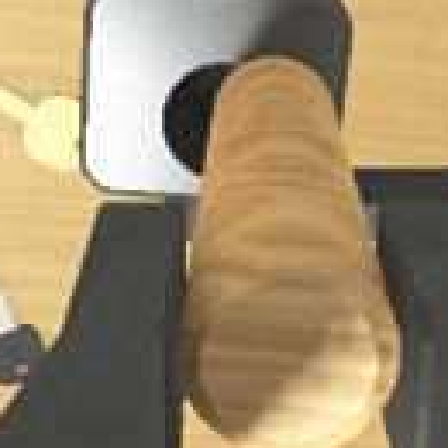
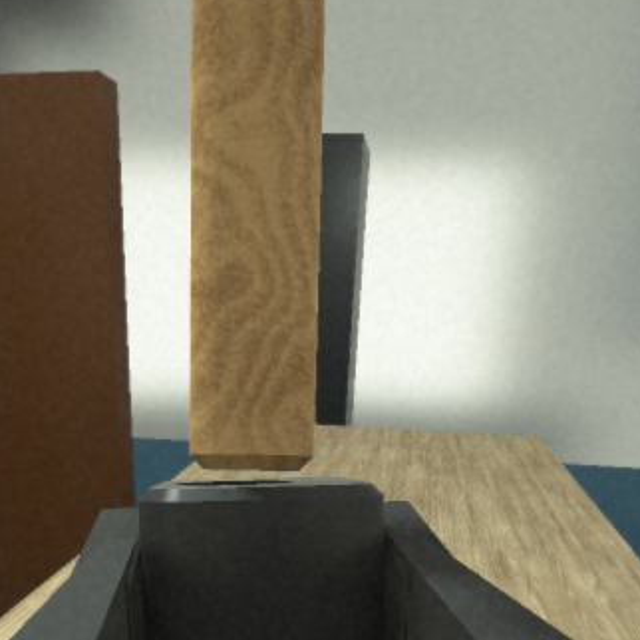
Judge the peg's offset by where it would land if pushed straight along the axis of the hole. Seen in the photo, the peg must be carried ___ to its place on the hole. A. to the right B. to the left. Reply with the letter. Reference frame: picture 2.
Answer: B
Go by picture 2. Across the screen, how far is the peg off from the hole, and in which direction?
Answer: 2.8 mm to the right
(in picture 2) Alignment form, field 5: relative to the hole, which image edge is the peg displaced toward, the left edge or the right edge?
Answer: Right edge
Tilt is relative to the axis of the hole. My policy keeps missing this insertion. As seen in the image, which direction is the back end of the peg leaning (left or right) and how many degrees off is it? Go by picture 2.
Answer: Right, 2.3 degrees
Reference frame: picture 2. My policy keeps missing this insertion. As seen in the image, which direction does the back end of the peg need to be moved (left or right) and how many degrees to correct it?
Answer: Left, 2.3 degrees
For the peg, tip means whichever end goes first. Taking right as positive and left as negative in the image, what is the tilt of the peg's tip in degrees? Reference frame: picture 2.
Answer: -2.3°
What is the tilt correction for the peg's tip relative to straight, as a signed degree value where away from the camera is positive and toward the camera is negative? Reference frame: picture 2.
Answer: +1.6°
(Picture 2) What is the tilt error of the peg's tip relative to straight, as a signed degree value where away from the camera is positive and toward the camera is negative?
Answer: -1.6°
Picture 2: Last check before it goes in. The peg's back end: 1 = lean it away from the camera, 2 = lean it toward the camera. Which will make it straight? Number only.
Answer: 2
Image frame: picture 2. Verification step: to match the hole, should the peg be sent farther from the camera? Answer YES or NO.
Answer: YES
